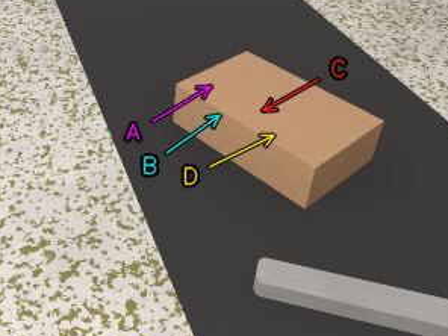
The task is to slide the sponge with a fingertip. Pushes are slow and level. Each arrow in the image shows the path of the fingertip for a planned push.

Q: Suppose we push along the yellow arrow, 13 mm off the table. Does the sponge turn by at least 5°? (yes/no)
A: yes
